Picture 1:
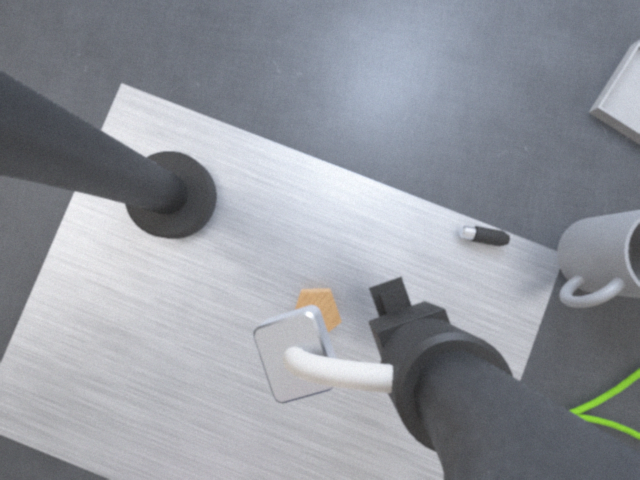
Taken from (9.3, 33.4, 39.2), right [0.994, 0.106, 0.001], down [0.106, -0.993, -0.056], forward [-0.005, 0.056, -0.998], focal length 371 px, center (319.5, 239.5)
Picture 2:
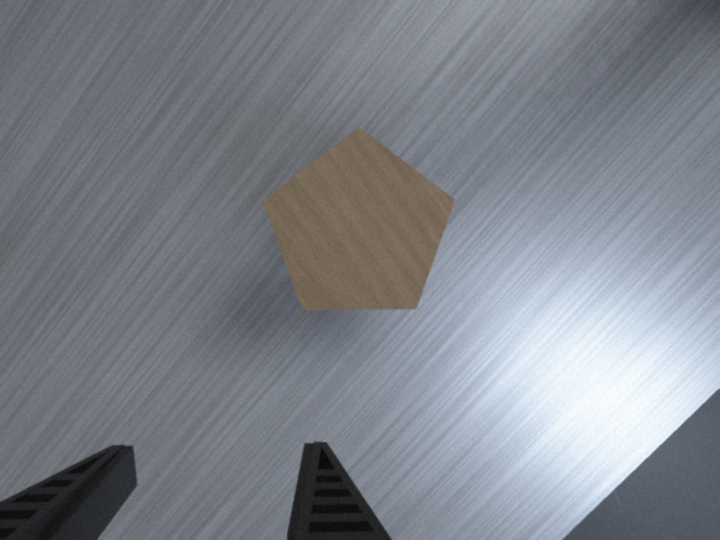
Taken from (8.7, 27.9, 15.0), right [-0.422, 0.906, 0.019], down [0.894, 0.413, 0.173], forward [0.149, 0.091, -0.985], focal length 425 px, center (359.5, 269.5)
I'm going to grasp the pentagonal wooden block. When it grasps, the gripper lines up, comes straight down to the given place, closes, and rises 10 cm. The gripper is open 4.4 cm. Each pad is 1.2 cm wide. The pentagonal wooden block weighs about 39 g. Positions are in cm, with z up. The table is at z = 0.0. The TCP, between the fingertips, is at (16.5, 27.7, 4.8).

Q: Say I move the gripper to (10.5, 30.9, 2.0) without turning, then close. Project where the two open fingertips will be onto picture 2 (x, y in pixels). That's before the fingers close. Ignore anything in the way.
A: (346, 288) and (485, 286)

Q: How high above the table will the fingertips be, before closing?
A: 2.0 cm

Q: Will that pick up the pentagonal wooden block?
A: No
